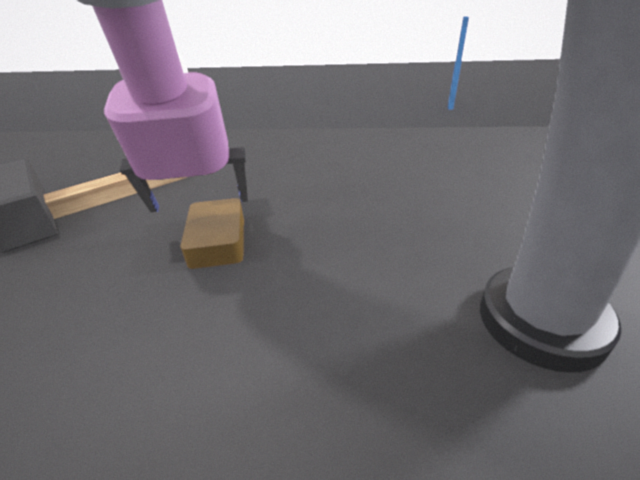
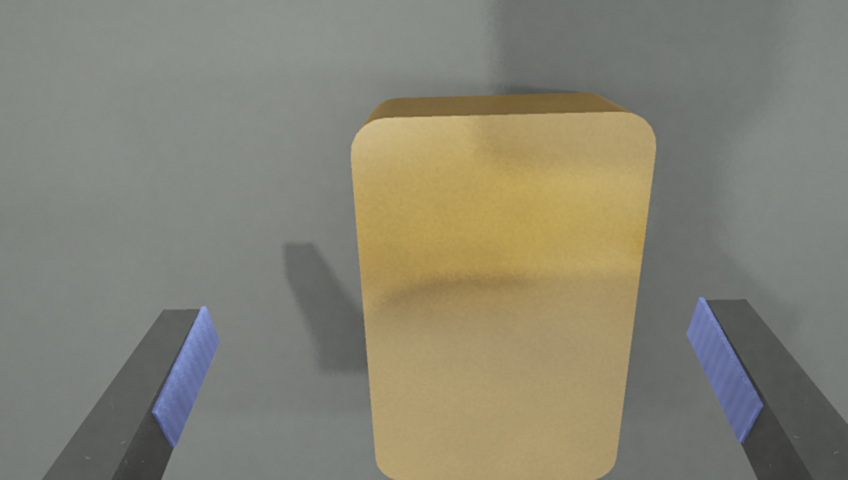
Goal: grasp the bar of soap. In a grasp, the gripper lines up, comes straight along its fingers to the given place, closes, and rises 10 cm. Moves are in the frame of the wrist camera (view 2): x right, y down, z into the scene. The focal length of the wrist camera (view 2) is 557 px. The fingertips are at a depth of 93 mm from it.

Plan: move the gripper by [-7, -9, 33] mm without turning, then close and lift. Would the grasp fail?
Yes
